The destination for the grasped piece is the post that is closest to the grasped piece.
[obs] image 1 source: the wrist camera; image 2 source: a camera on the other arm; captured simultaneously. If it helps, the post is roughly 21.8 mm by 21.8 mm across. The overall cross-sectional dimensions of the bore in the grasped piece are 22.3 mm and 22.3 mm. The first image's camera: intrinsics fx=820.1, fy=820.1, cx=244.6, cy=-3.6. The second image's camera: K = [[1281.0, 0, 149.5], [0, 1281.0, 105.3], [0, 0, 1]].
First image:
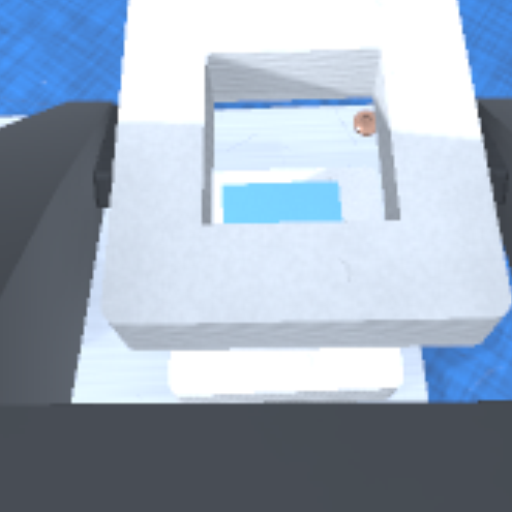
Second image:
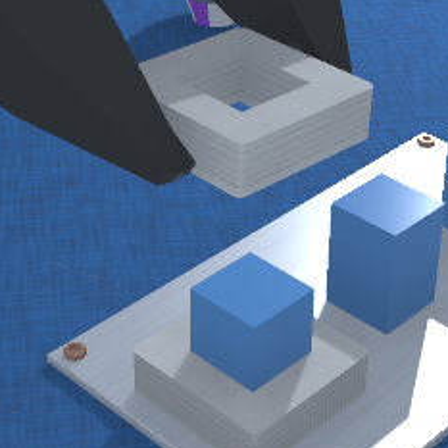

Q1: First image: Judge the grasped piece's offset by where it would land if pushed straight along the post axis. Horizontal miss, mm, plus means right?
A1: 0.9 mm
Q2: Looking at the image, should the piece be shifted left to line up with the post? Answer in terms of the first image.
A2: Yes
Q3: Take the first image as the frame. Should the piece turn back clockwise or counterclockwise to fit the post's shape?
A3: counterclockwise
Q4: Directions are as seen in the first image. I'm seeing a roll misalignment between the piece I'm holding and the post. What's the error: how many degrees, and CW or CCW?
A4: 2° CW
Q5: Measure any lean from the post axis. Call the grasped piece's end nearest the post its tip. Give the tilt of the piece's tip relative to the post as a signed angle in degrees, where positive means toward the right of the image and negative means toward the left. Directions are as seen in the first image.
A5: +3°
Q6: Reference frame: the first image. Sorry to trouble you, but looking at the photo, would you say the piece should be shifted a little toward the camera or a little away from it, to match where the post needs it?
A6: away
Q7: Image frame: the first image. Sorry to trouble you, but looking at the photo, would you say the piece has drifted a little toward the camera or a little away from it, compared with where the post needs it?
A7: toward
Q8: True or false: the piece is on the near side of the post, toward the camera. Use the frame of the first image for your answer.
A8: True
